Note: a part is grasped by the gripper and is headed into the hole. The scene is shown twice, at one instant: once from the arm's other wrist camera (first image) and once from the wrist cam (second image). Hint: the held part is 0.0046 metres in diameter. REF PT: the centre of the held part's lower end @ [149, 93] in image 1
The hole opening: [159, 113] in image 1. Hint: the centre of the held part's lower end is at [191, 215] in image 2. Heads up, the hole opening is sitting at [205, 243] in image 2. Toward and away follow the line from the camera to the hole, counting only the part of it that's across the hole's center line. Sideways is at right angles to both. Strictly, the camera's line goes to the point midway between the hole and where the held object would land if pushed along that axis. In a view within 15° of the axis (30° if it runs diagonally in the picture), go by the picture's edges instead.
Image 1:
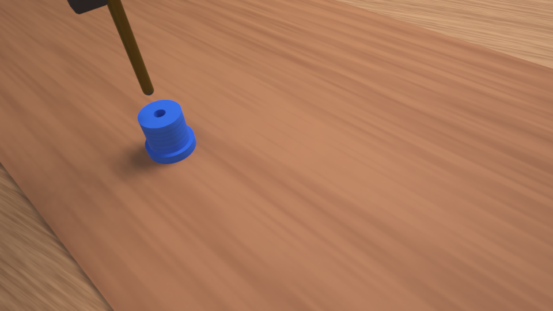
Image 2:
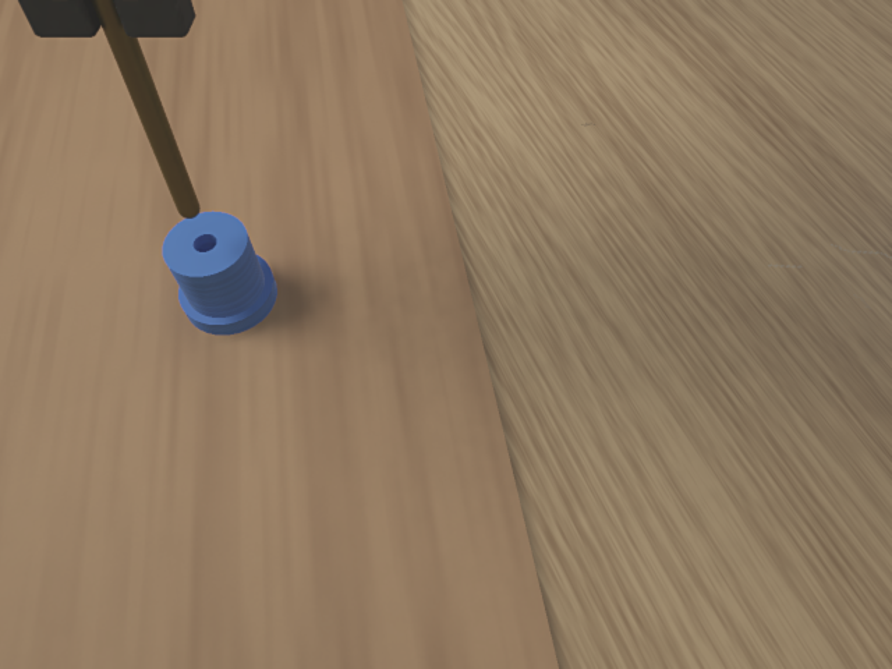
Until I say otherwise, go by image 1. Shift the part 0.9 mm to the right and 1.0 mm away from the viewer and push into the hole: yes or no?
No. That move goes the wrong way. Tilt the part's tail end 5.4° away from the viewer, pivoting on its leading end. Shift the part 0.9 mm to the right and 1.0 mm toward the viewer. Then slide it straight in.
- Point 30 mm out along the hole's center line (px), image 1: [135, 52]
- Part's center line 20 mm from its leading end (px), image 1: [133, 53]
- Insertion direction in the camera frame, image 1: [0.04, 0.67, 0.74]
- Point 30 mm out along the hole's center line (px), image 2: [154, 139]
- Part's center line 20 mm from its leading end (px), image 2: [160, 136]
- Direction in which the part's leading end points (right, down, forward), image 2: [0.00, 0.61, 0.79]
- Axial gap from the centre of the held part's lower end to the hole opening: 10.2 mm
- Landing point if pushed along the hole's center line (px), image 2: [207, 246]
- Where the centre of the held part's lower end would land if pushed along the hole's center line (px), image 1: [157, 112]
